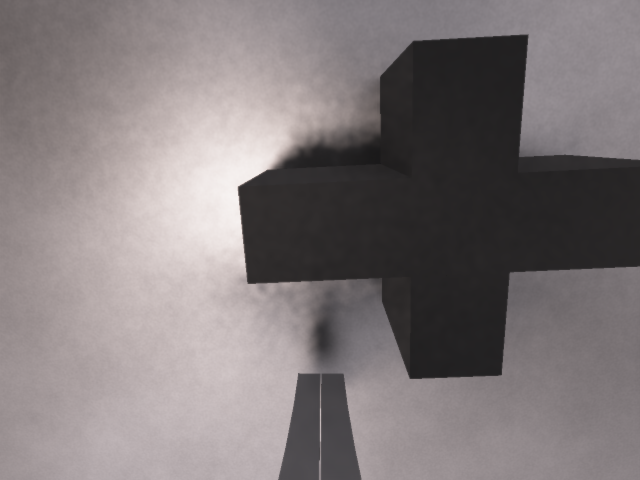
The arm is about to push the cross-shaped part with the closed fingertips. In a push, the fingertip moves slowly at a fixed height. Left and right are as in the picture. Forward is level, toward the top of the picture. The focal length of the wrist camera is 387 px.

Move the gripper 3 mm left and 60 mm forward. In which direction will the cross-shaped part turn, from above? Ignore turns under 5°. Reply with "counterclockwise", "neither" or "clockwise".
clockwise

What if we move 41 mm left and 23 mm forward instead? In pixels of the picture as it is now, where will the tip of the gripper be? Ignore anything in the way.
(151, 315)

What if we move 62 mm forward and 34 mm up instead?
(319, 157)

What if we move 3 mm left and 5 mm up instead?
(308, 412)
